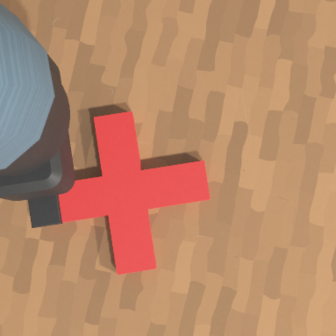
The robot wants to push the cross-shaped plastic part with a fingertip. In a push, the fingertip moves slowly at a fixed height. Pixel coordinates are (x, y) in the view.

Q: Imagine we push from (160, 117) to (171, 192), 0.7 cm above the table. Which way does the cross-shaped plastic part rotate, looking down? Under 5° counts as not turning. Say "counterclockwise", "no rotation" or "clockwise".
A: clockwise
